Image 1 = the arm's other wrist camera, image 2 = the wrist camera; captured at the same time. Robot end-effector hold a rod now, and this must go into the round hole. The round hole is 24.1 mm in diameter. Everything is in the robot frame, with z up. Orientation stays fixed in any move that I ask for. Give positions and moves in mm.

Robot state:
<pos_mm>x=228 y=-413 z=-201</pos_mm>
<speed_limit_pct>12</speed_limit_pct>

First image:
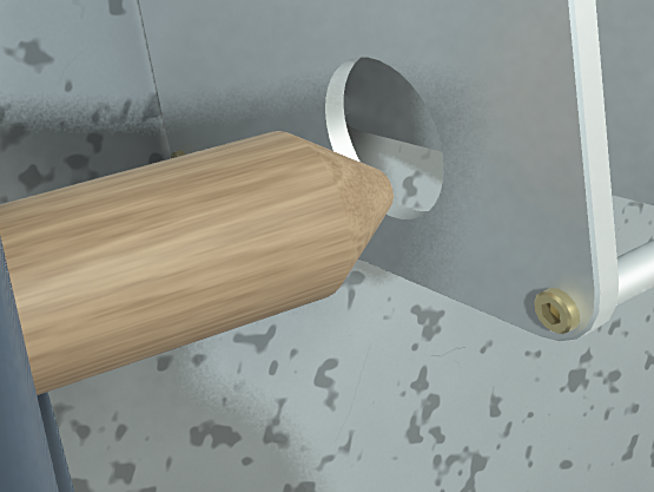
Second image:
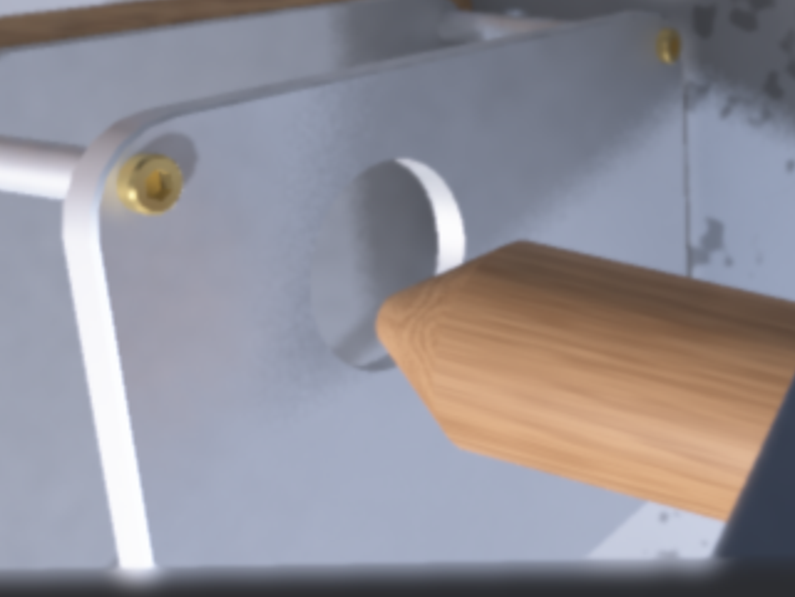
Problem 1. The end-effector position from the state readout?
x=228 y=-413 z=-201
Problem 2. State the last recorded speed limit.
12%
